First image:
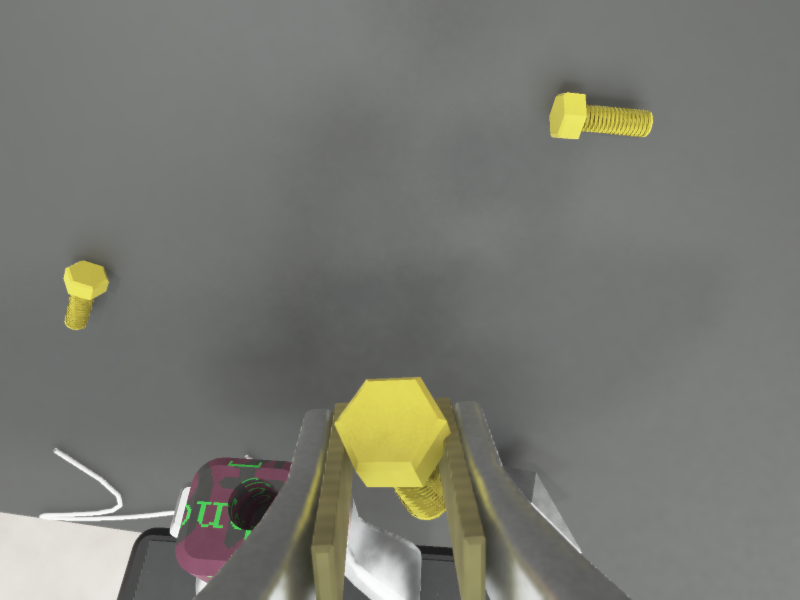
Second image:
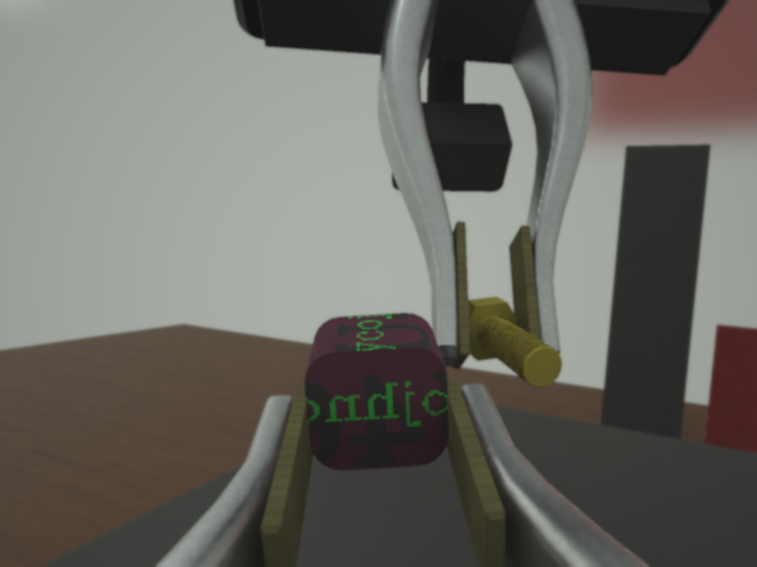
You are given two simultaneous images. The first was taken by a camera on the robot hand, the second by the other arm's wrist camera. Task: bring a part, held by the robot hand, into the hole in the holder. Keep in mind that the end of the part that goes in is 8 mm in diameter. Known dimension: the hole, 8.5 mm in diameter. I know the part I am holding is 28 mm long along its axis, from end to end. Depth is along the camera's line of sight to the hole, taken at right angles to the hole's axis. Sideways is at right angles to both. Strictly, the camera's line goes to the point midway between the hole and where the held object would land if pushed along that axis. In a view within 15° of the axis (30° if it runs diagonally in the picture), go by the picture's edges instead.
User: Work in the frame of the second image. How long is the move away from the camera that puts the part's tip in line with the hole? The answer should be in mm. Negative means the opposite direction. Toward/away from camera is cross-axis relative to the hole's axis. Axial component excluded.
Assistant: -12.2
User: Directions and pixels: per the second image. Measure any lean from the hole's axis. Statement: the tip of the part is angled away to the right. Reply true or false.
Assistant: true
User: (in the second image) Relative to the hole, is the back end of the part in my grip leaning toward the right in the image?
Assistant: No
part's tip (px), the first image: (427, 495)
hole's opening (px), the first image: (253, 503)
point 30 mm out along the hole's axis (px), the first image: (199, 436)
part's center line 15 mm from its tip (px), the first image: (409, 460)
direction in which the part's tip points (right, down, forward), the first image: [0.21, 0.59, 0.78]
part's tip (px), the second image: (543, 367)
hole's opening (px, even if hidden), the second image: (385, 369)
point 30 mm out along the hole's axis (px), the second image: (380, 314)
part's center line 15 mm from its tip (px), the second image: (506, 341)
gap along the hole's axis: 2.2 mm
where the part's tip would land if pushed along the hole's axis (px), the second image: (547, 372)
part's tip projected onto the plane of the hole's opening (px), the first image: (427, 499)
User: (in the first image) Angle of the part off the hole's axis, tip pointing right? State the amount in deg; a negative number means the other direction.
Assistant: 9.2
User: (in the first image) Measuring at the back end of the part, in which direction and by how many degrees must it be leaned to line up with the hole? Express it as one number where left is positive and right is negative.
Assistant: -9.2°
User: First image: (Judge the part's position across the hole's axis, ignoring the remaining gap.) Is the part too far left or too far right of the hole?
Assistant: right
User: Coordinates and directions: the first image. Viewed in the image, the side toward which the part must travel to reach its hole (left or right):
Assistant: Left
